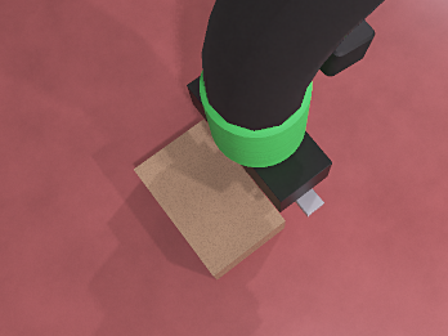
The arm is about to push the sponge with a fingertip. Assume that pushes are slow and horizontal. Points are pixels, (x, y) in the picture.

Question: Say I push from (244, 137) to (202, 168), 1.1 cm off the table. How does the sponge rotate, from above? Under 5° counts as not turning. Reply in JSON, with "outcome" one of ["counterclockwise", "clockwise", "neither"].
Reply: {"outcome": "counterclockwise"}
